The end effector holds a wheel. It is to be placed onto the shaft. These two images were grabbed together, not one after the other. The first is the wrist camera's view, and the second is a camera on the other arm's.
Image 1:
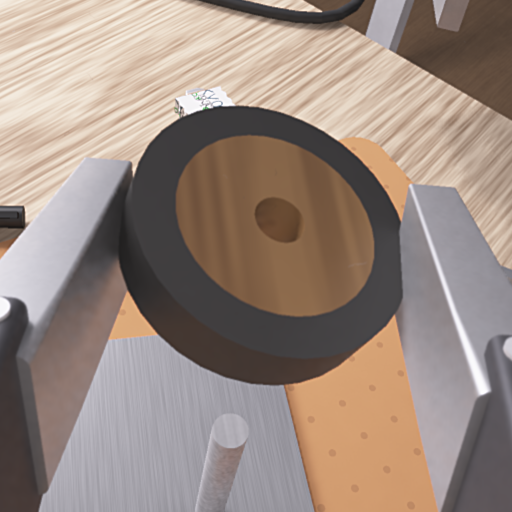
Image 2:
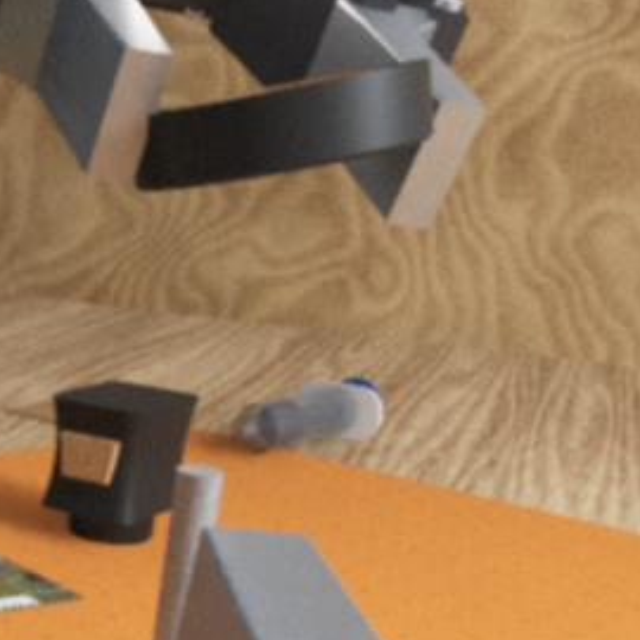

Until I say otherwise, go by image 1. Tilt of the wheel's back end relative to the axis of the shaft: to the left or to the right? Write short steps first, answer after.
Leading end at [253, 256]
10 mm back along its center line: [274, 227]
If it were straight, that would be at [261, 220]
The difference has a component of 14.2 px to the right
At about 6.05 px/mm, that's 14.2 / 6.05 = 2.3 mm
Its back end leans asin(2.3 / 10) = 13° that way, so its leading end points to the left
Answer: Right
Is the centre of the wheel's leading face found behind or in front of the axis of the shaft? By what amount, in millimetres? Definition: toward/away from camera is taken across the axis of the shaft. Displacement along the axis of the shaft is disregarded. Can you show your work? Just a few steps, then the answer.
Image 1: leading end at [253, 256], shaft at [230, 430]
Image 2: leading end at [280, 164], shaft at [200, 470]
Let g be the gap along the axis, d the offset away from image 1's camera, and s the offset to the right in image 1
s ≈ -3.6 mm
In image 1 it looks 29.8 mm out along the axis: 0.41 g + 0.91 d + 0.02 s = 29.8
In image 2 it looks 52.0 mm out along the axis: 0.97 g - 0.22 d - 0.06 s = 52.0
Solving: g = 55.2 mm, d = 8.0 mm
Answer: Behind, 8.0 mm
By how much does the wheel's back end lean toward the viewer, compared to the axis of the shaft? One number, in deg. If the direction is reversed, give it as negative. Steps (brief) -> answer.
Leading end at [253, 256]
10 mm back along its center line: [274, 227]
If it were straight, that would be at [261, 220]
The difference has a component of 2.5 px toward the viewer
At about 4.51 px/mm, that's 2.5 / 4.51 = 0.6 mm
Its back end leans asin(0.6 / 10) = 3° that way, so its leading end points away from the viewer
Answer: 3
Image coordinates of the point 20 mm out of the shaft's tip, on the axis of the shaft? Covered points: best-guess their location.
[240, 391]
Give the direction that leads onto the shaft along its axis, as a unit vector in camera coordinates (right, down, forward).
[-0.16, 0.61, 0.78]
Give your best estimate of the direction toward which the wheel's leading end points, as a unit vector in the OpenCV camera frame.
[-0.38, 0.50, 0.78]
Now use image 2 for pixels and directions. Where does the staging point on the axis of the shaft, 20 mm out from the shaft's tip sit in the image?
[216, 363]
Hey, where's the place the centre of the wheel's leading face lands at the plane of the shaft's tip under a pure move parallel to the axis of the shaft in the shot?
[230, 482]
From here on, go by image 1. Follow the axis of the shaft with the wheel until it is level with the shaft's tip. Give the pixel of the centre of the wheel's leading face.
[223, 395]
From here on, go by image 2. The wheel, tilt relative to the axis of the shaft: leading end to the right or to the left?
Right
